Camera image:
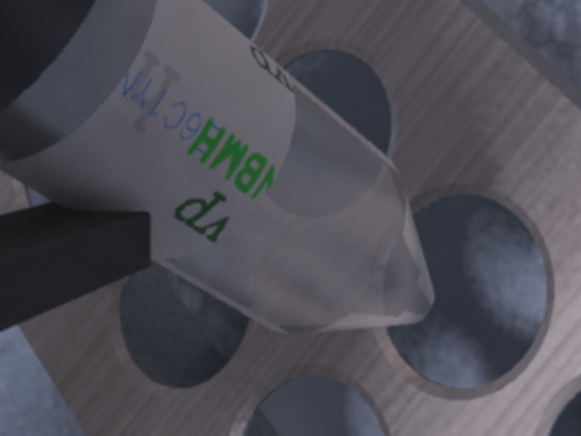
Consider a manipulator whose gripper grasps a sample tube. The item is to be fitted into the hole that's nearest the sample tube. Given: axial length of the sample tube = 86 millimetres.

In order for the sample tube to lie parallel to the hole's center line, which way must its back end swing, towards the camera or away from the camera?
Towards
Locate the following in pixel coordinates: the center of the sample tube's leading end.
(414, 301)
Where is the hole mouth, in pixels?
(457, 288)
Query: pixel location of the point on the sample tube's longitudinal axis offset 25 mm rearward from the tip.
(300, 219)
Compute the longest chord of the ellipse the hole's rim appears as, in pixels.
195
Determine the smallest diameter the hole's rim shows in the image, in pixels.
166
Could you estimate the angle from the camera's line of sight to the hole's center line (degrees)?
27
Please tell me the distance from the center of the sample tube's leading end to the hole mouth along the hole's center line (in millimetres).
11.7
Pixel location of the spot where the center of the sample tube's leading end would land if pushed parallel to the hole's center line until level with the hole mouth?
(455, 303)
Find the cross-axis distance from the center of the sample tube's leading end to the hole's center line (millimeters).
1.9
